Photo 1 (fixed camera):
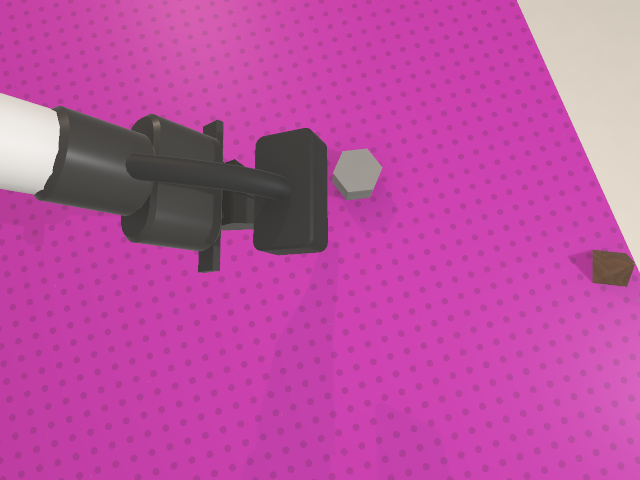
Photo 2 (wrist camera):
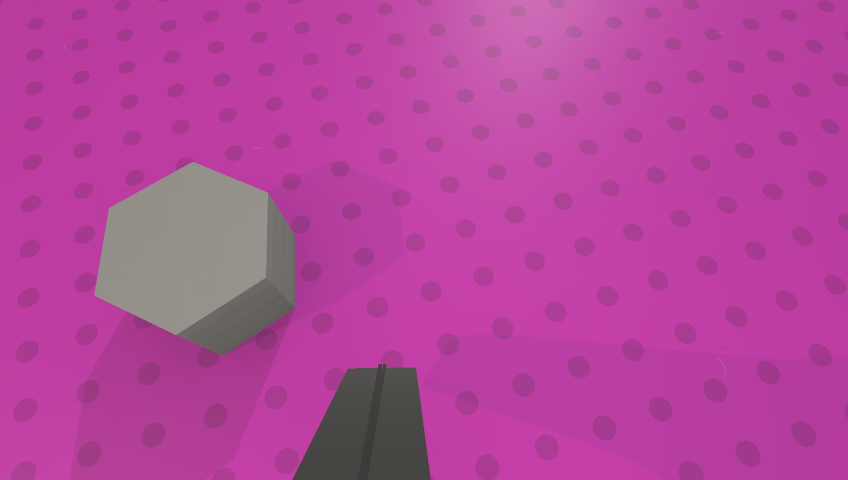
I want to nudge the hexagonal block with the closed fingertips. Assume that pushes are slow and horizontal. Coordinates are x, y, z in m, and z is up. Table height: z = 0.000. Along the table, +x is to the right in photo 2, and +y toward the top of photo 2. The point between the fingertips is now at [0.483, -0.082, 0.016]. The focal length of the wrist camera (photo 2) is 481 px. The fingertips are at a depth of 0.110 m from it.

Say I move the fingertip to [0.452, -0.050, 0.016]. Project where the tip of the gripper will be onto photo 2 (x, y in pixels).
[269, 255]

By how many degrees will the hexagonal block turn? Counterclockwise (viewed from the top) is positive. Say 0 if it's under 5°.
17

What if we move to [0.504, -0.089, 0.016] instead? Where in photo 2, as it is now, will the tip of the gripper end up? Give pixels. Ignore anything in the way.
[478, 416]

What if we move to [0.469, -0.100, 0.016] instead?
[316, 473]
